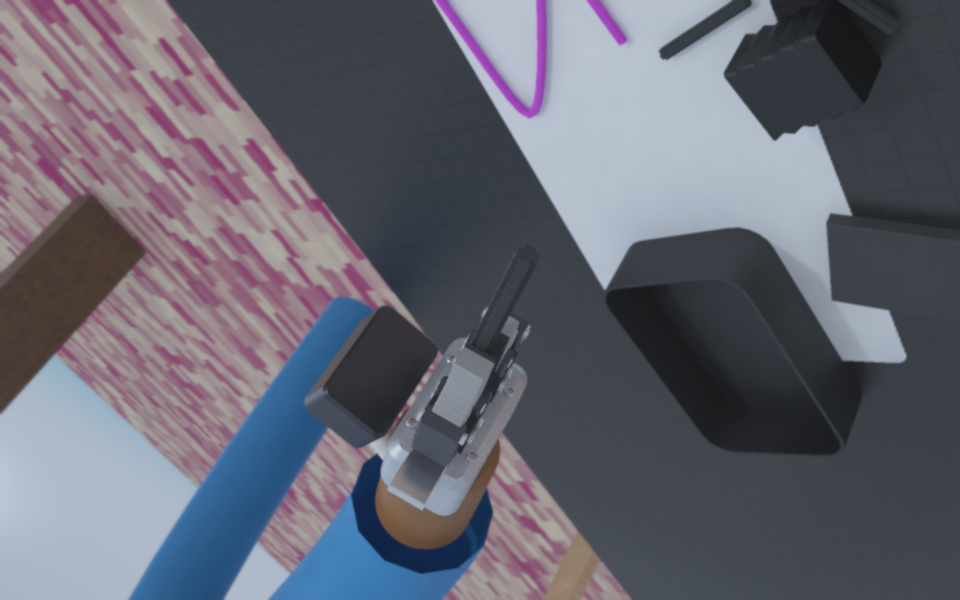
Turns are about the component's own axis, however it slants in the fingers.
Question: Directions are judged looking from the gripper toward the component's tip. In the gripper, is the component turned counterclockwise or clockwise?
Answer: Clockwise
